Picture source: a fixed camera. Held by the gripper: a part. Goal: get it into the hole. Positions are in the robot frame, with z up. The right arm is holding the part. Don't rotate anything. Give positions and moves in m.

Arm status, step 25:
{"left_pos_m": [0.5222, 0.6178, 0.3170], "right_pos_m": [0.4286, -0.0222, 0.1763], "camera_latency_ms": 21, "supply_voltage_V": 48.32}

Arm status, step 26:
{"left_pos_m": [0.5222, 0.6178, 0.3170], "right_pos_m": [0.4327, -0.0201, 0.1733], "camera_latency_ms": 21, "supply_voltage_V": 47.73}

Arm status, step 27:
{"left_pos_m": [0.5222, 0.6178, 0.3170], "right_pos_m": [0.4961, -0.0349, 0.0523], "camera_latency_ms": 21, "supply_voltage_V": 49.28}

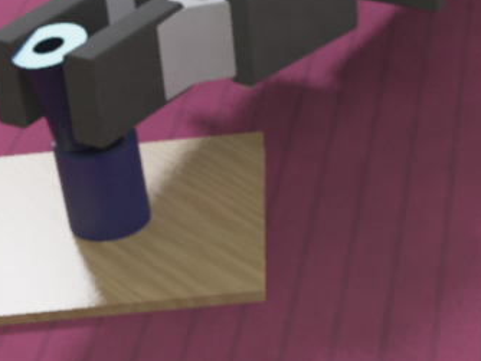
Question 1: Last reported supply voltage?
49.28 V
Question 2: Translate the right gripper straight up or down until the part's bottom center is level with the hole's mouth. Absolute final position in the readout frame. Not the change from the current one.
[0.4961, -0.0349, 0.0477]
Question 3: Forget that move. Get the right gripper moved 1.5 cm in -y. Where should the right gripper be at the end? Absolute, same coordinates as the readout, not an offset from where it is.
[0.4961, -0.0499, 0.0523]
